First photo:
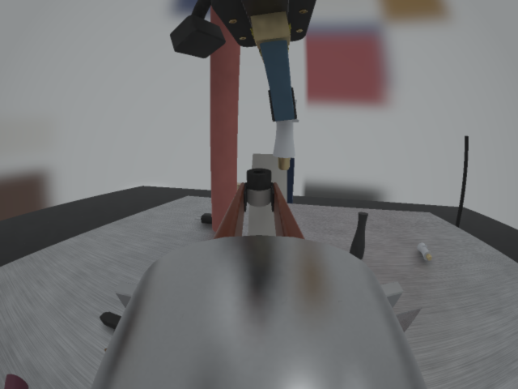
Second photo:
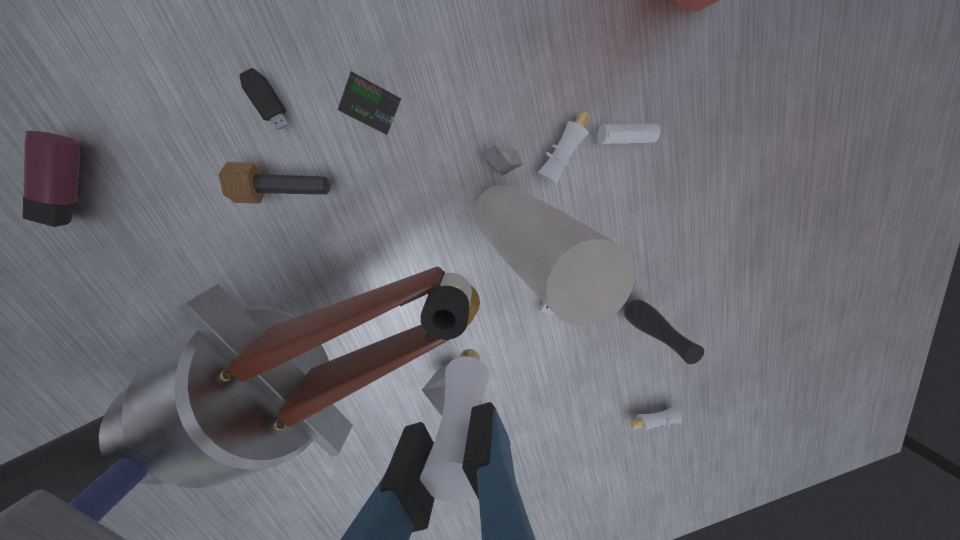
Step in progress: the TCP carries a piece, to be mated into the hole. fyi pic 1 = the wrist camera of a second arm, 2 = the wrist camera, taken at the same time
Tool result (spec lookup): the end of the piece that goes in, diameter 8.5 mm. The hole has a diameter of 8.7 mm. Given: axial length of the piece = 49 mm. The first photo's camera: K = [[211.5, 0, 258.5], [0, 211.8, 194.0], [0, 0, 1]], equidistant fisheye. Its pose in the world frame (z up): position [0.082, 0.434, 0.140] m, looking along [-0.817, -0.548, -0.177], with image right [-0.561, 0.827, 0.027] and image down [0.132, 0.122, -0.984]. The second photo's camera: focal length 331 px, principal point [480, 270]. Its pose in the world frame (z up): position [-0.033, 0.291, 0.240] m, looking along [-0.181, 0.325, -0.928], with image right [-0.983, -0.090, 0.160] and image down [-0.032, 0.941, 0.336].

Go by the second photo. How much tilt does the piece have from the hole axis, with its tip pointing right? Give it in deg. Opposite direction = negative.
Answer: 1
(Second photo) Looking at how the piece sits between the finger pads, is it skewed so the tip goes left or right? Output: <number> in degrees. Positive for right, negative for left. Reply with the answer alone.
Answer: 2
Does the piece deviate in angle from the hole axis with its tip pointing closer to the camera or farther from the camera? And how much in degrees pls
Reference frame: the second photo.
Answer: closer, 1 degree
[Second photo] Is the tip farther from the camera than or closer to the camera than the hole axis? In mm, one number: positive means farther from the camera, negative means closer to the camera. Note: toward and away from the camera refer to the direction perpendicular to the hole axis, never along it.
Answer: 13.0
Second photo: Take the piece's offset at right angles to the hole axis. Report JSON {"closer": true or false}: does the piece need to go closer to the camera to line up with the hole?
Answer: {"closer": true}
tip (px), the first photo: [283, 168]
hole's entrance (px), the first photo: [258, 171]
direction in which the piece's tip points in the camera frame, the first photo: [0.01, 0.91, 0.41]
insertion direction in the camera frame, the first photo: [0.00, 0.92, 0.38]
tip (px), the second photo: [470, 355]
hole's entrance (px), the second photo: [443, 320]
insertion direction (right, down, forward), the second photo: [0.04, -0.41, 0.91]
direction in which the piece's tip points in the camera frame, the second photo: [0.07, -0.42, 0.91]
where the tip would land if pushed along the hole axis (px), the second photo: [470, 353]
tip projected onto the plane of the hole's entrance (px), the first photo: [283, 171]
